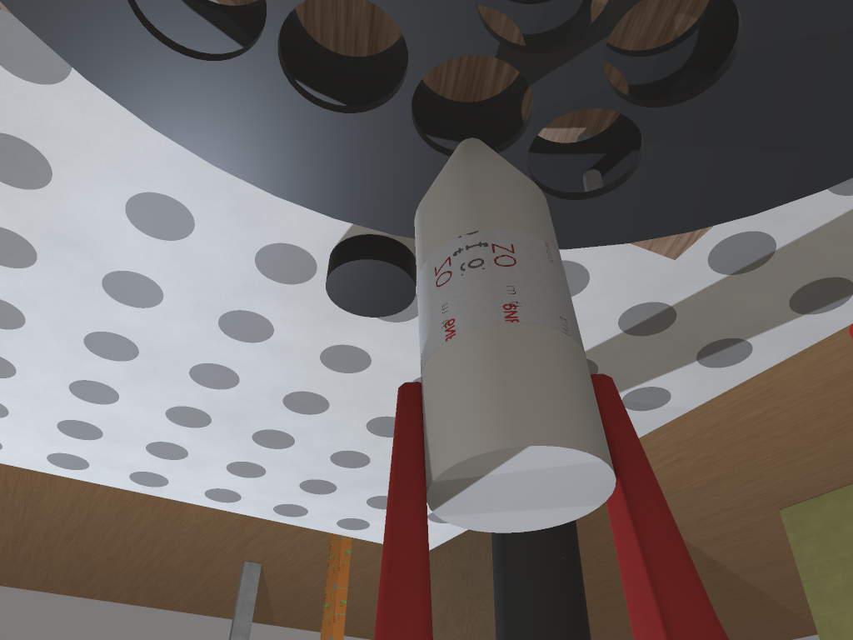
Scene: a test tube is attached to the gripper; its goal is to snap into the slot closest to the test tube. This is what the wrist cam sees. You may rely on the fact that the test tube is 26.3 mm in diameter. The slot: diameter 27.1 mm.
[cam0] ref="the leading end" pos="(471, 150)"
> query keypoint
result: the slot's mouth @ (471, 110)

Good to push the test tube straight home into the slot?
Not yet. Tilt the test tube's rear end 3.6 degrees to the left and 3.3 degrees further from the camera, pivoting on its leading end. Move the test tube 3.8 mm nearer to the camera. Then slide it straight in.
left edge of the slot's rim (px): (411, 114)
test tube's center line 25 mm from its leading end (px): (482, 226)
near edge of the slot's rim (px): (469, 55)
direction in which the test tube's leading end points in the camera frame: [-0.04, -0.76, 0.65]
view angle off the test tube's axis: 35.5 degrees
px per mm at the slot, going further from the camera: 3.8
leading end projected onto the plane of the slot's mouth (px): (470, 125)
